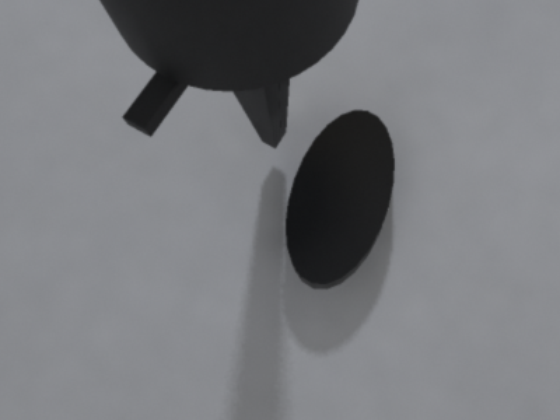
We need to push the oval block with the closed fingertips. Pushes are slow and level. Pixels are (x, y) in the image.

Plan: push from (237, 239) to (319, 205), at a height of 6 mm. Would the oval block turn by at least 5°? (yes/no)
no
